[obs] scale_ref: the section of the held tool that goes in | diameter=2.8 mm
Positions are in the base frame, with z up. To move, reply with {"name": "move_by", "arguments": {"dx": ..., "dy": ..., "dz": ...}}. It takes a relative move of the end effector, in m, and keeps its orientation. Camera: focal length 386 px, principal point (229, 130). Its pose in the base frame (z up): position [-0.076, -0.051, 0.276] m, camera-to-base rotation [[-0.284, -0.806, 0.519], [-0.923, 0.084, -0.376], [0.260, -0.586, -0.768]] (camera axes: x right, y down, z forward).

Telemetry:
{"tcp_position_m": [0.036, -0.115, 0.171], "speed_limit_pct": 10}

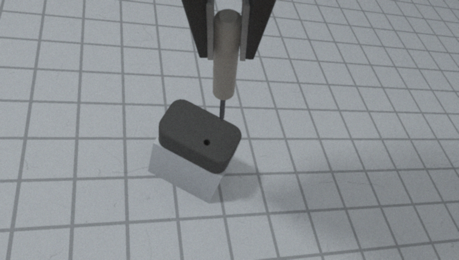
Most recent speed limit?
10%

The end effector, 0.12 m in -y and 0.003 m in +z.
{"name": "move_by", "arguments": {"dx": 0.000, "dy": -0.120, "dz": 0.003}}
